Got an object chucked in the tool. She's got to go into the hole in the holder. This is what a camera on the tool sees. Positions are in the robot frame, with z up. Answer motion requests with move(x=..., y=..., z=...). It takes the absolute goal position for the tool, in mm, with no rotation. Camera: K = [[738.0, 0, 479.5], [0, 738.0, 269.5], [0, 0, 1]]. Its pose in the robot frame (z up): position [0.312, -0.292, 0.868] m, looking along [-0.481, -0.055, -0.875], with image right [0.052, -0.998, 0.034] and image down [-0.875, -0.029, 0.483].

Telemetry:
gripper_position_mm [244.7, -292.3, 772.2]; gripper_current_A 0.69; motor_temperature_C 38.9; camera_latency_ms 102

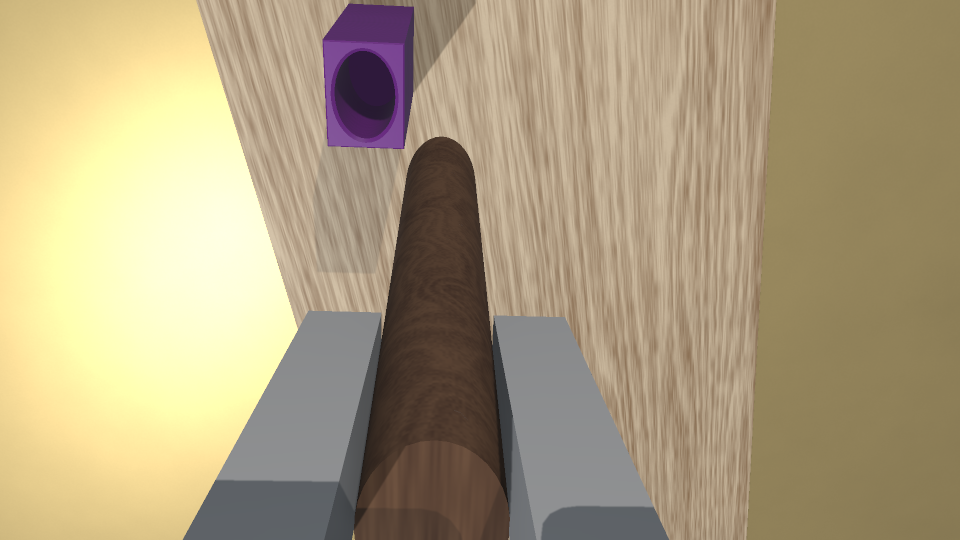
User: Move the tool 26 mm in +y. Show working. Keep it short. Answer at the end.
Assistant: Now at [244.7, -292.3, 772.2]
Move by [0.0, 26.0, 0.0]
x: 244.7 + 0.0 = 244.7
y: -292.3 + 26.0 = -266.3
z: 772.2 + 0.0 = 772.2
Answer: move(x=244.7, y=-266.3, z=772.2)
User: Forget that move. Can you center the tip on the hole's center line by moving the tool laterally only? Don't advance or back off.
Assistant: move(x=253.8, y=-269.0, z=772.2)
